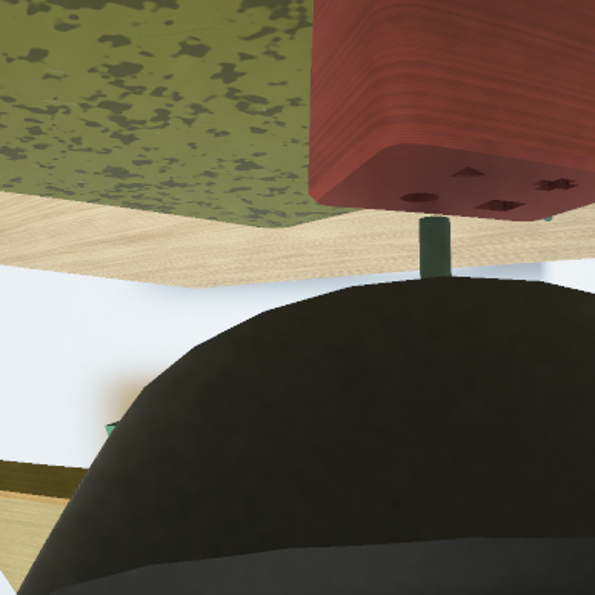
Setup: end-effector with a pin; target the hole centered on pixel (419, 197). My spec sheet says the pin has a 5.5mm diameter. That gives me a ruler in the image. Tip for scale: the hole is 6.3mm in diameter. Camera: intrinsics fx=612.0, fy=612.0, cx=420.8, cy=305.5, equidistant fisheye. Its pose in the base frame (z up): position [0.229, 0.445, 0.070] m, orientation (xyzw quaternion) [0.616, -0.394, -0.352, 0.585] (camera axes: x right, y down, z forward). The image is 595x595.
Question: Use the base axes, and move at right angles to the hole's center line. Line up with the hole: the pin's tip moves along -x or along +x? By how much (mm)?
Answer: +x, 6.0 mm
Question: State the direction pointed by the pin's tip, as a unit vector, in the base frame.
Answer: [0.00, 0.00, -1.00]
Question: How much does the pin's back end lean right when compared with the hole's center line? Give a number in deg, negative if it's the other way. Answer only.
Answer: 0
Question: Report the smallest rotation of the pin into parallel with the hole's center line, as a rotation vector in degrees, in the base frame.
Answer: [0, 0, 0]
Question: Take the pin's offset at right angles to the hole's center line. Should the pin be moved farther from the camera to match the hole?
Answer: No
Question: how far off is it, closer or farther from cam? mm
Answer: farther, 8.0 mm
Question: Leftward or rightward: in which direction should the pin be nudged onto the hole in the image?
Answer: Leftward
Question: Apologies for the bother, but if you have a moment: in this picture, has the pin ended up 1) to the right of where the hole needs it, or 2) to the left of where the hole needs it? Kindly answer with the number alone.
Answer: 1
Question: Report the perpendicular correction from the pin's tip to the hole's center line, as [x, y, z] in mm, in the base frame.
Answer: [6.0, 5.8, 0.0]
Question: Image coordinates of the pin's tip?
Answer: [434, 219]
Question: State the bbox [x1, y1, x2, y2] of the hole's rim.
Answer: [400, 193, 438, 202]
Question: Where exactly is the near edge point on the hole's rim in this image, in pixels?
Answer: [419, 193]
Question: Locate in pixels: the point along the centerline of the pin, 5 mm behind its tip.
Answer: [435, 247]
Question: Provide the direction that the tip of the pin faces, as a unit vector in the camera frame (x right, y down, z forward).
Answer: [-0.02, -1.00, 0.07]
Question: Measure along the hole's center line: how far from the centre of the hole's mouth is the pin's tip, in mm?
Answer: 2.0 mm
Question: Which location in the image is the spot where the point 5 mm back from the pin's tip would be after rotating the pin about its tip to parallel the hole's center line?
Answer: [435, 247]
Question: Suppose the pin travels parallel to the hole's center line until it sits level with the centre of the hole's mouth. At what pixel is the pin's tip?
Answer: [434, 208]
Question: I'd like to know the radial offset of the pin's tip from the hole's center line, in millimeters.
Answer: 8.3 mm
